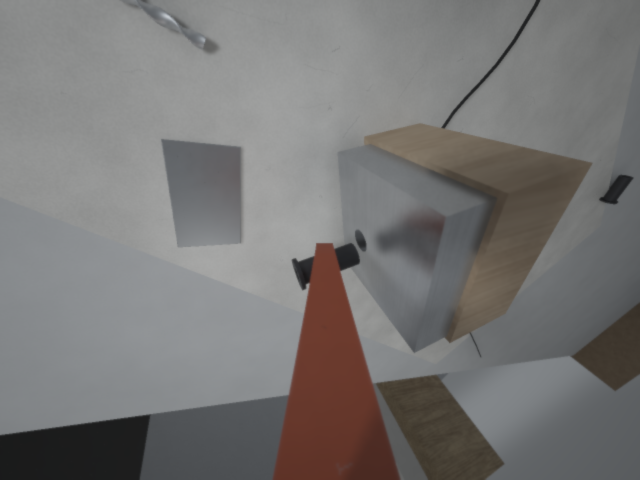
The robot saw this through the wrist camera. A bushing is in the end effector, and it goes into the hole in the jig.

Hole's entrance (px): (360,240)
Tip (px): (354,253)
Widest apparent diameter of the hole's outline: 24 px
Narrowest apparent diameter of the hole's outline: 9 px
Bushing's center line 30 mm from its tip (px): (301,273)
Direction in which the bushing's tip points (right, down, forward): [0.92, -0.31, 0.24]
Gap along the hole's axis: 8.5 mm
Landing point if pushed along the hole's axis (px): (368,248)
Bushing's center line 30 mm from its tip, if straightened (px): (301,273)
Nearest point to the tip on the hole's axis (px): (347,245)
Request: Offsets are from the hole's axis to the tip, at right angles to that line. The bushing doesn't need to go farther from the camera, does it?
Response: Yes, it does.
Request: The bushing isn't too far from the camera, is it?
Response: No, it isn't.
